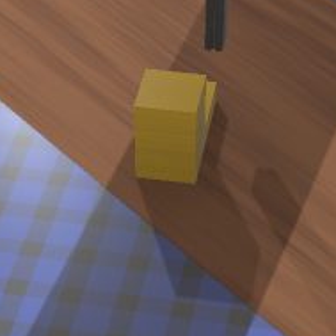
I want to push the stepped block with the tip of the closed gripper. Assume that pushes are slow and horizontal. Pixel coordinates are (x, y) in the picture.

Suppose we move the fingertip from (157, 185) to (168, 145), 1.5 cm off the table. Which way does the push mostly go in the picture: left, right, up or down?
up

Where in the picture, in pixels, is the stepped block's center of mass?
(173, 122)

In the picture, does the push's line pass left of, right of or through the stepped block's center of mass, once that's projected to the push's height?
Through it

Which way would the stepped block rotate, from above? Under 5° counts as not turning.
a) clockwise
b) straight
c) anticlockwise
b
